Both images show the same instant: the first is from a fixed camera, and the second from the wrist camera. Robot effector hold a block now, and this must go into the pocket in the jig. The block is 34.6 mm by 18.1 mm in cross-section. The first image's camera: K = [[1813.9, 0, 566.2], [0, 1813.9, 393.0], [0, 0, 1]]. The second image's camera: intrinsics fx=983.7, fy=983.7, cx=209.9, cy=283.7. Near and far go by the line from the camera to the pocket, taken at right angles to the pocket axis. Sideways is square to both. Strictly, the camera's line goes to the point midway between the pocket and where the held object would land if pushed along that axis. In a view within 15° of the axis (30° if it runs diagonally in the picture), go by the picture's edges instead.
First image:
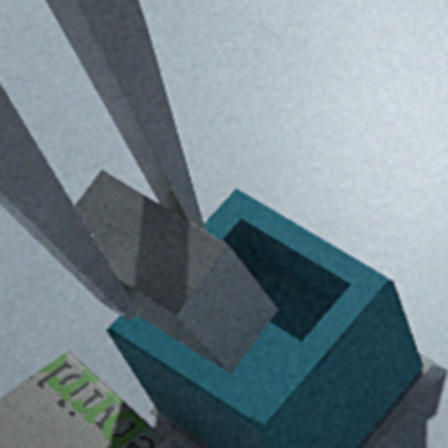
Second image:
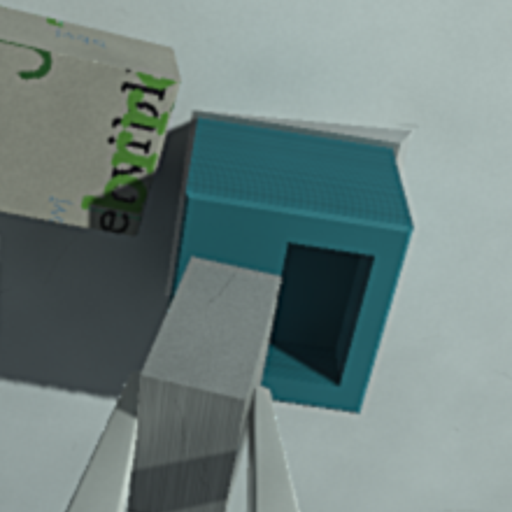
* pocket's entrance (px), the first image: [270, 278]
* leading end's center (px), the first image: [195, 305]
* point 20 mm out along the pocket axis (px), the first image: [249, 232]
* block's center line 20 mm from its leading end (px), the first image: [166, 272]
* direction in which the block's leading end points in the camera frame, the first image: [0.13, 0.31, 0.94]
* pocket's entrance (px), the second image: [315, 317]
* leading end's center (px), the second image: [225, 334]
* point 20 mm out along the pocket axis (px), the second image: [318, 371]
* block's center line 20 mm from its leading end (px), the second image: [204, 397]
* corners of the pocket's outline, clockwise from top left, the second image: [288, 242], [375, 255], [339, 387], [259, 375]
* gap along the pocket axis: 14.1 mm
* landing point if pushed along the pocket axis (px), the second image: [227, 298]
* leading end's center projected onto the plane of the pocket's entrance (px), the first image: [212, 336]

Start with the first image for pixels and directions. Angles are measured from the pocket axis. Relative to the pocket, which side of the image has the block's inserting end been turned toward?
Right

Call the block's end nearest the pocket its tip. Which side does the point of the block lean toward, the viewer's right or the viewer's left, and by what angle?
The viewer's right, 6°

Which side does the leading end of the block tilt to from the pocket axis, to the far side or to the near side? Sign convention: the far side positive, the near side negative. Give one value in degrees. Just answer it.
+8

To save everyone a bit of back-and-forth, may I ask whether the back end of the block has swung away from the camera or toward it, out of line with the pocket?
Toward

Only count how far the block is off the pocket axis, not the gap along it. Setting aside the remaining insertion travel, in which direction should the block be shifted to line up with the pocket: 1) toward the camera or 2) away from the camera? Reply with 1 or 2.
2
